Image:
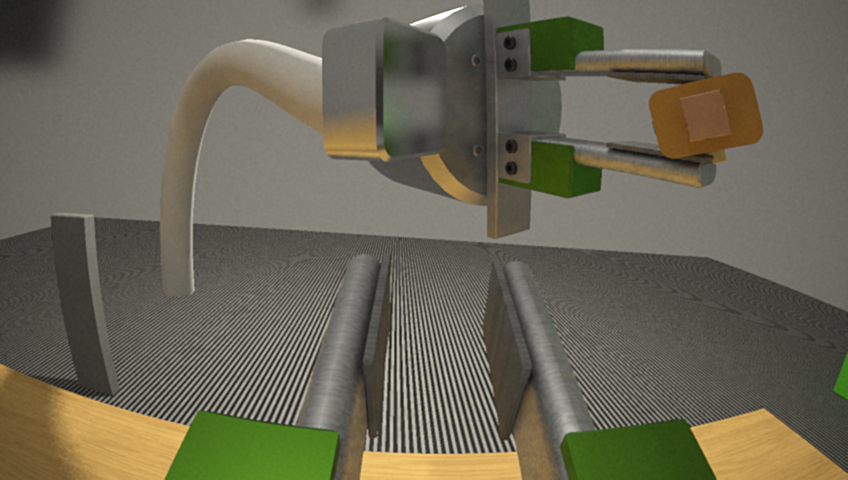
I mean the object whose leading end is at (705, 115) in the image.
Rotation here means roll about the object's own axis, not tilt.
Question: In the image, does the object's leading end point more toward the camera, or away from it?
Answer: toward
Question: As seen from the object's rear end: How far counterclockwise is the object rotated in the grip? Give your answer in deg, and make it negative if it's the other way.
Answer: -17.8
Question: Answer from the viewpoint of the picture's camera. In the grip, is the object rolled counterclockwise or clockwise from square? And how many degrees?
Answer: counterclockwise, 17.8°
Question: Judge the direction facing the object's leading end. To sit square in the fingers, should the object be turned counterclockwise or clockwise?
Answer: clockwise
